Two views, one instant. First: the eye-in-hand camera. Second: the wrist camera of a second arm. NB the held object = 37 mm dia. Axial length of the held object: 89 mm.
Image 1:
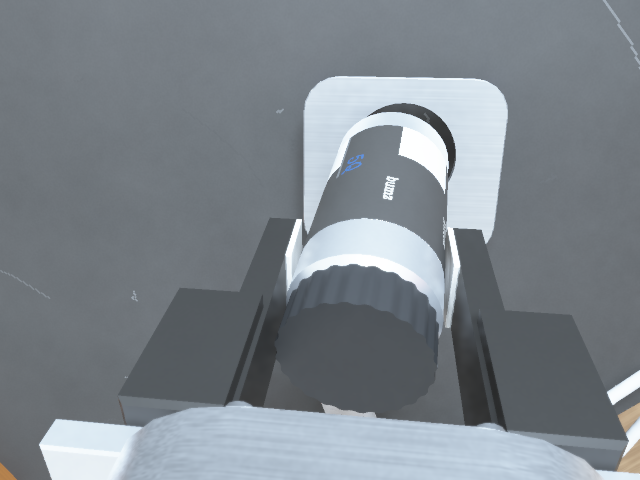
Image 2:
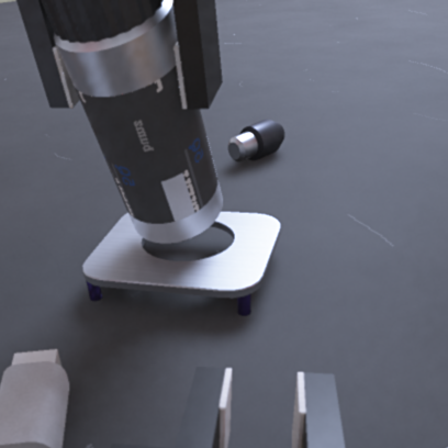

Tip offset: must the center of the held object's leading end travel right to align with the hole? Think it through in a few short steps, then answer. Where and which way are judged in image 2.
Leading end at [178, 213], hole at [188, 238]
Gap along the axis ≈ 10.0 mm
Pushed straight in, it lands at [180, 236]
Its miss has a component of 7.1 px left
Scale that way ≈ 2.44 px/mm
Offset = 7.1 / 2.44 = 2.9 mm
So: yes
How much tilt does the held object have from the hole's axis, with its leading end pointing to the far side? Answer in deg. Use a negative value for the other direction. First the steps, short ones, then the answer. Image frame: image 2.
If it were straight, the held object would be seen about 66° from end-on
It's seen about 52° from end-on
Its rear end leans 66 - 52 = 14° to the near side, so its leading end points to the far side
So: 14
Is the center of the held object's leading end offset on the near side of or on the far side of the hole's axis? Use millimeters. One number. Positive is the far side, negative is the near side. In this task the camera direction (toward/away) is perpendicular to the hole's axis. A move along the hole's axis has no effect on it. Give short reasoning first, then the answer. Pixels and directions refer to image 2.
Leading end at [178, 213], hole at [188, 238]
Gap along the axis ≈ 10.0 mm
Pushed straight in, it lands at [180, 236]
Its miss has a component of 2.3 px to the far side
Scale that way ≈ 1.1 px/mm
Offset = 2.3 / 1.1 = 2.1 mm
So: 2.1
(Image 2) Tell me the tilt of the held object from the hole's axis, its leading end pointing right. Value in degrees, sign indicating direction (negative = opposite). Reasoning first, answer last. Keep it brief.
Leading end at [178, 213]
50 mm back along its center line: [139, 96]
If it were straight, that would be at [166, 76]
The difference has a component of 28.5 px left
At about 2.95 px/mm, that's 28.5 / 2.95 = 9.7 mm
Its rear end leans asin(9.7 / 50) = 11° that way, so its leading end points right
So: 11
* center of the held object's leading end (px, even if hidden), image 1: [392, 160]
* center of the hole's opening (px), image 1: [401, 158]
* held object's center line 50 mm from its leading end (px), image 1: [375, 250]
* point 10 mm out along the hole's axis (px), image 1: [402, 163]
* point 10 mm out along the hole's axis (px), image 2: [186, 215]
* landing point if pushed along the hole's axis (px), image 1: [391, 154]
